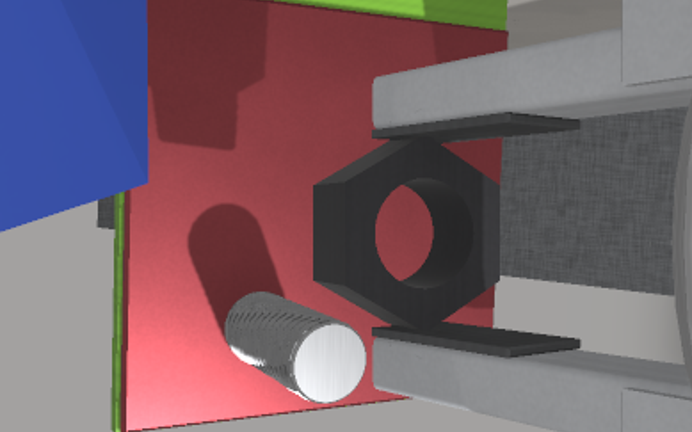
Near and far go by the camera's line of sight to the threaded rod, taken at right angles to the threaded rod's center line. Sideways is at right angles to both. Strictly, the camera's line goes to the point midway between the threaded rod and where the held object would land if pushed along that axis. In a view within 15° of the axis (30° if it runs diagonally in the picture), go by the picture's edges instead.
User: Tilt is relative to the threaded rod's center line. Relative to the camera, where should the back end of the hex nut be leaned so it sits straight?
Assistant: Away from the camera
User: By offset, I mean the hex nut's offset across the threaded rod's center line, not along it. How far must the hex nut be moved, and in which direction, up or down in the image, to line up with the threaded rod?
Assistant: 24.4 mm down
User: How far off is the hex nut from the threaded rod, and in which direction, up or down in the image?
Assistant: 24.4 mm up
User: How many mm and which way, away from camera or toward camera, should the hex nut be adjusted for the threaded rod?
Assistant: 10.1 mm away from the camera.
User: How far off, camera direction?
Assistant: 10.1 mm too close to the camera.
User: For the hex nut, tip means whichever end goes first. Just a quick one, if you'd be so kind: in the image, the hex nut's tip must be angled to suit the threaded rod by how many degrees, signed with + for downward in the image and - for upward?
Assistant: -3°
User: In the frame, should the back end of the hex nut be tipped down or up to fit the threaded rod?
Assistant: down
